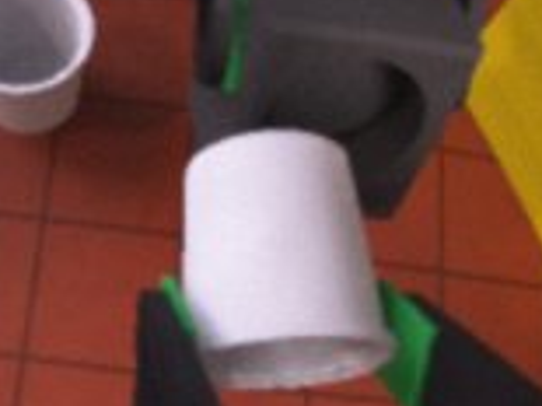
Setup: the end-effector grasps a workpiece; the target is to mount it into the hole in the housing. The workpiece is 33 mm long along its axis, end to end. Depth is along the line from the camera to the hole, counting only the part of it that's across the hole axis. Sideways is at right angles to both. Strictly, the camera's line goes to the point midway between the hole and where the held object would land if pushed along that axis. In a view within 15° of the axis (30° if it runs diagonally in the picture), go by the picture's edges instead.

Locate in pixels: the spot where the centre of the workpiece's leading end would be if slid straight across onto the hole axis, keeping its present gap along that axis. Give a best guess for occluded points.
(357, 164)
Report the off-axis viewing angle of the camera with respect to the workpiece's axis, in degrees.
64 degrees
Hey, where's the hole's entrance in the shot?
(344, 126)
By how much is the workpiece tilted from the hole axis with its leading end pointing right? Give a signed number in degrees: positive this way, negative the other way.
+7
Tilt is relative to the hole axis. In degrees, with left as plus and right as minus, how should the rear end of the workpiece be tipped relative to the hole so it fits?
-7°
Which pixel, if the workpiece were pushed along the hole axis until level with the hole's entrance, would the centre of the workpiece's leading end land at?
(257, 132)
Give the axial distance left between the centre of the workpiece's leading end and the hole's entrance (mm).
9.2 mm
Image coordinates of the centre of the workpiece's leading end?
(267, 171)
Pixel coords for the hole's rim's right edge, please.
(426, 103)
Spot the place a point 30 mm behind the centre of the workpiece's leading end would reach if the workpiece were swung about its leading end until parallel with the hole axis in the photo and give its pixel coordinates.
(299, 323)
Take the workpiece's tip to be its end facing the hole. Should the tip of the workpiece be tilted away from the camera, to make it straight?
Yes
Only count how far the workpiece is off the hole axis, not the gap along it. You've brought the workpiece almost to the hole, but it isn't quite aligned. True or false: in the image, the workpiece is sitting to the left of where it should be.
True
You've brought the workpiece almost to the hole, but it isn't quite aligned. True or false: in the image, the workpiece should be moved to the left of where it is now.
False
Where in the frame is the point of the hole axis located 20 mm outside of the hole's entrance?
(372, 212)
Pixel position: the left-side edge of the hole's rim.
(262, 149)
